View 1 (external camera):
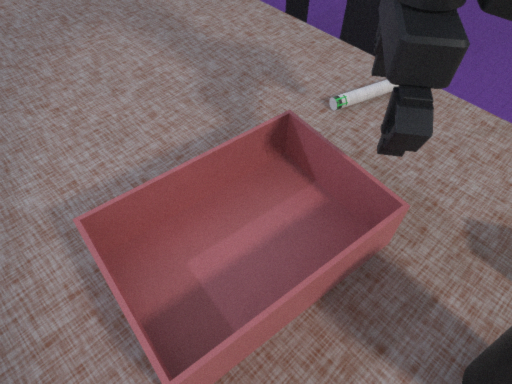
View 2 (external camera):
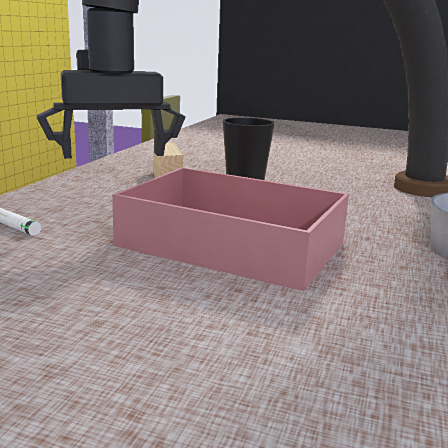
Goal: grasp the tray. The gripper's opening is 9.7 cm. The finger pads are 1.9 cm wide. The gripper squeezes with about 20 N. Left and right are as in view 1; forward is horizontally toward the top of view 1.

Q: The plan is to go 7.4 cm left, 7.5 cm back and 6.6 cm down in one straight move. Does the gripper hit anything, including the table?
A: Yes.
